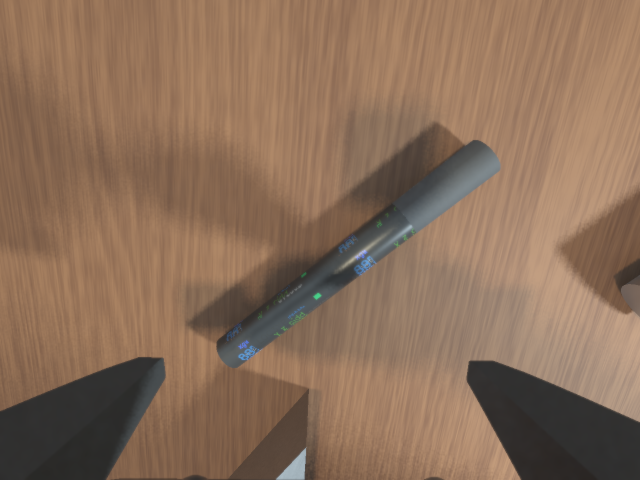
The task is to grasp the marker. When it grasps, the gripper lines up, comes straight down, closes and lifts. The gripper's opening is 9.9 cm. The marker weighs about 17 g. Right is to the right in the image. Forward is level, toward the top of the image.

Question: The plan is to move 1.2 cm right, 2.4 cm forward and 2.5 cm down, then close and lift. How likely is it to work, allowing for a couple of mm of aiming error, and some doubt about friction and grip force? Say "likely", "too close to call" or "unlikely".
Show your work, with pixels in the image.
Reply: Open fingertips: (220, 270) and (473, 273)
Their height above the table: 2.2 cm
Way in: clear.
Between the pads: nothing. They close 0.6 cm short of it.
Answer: unlikely
